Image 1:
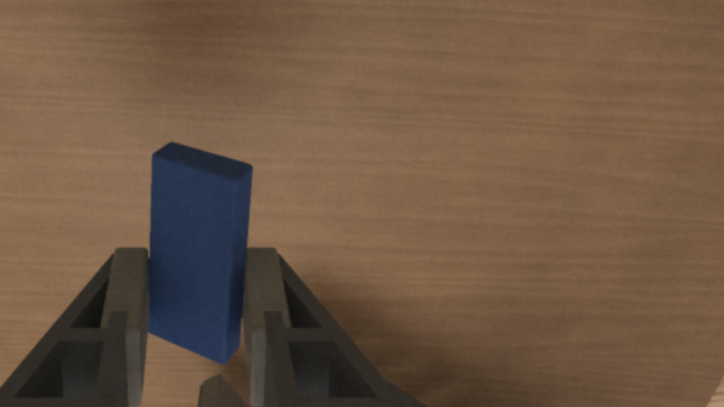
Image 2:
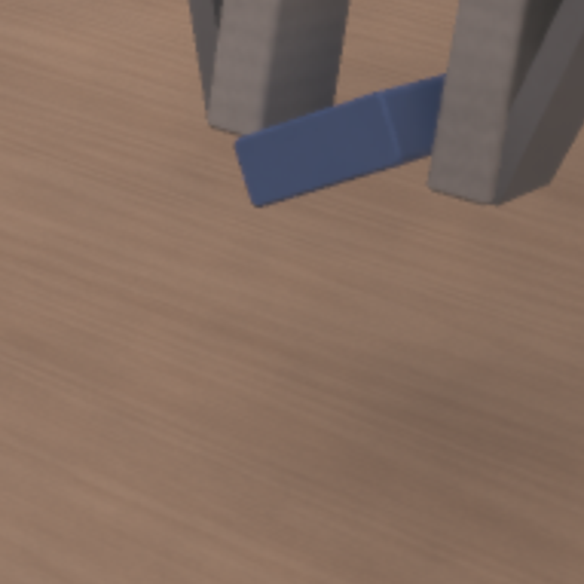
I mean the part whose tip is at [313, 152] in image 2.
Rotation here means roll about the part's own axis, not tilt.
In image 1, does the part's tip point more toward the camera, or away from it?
Away
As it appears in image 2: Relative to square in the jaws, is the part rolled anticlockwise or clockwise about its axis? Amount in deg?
Anticlockwise, 30°
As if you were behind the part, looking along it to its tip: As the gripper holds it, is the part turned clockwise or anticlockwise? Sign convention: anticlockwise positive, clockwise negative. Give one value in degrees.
-30
